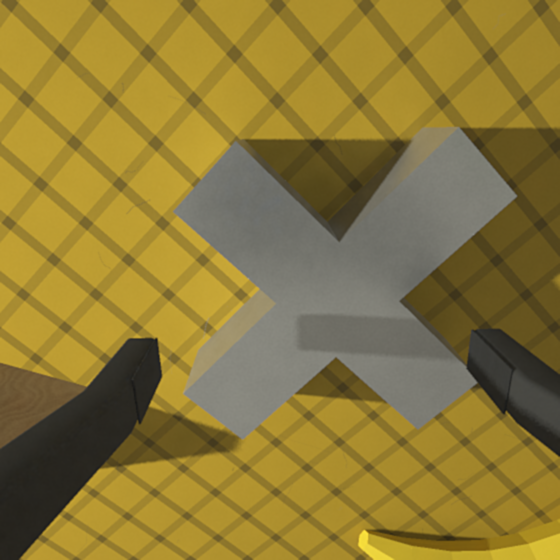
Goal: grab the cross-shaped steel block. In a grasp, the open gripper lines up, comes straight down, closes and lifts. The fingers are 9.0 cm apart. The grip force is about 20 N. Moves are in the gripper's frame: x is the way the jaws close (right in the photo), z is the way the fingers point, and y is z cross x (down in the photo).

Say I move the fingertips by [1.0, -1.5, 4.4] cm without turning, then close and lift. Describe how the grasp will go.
It's held firmly, and lifts cleanly.
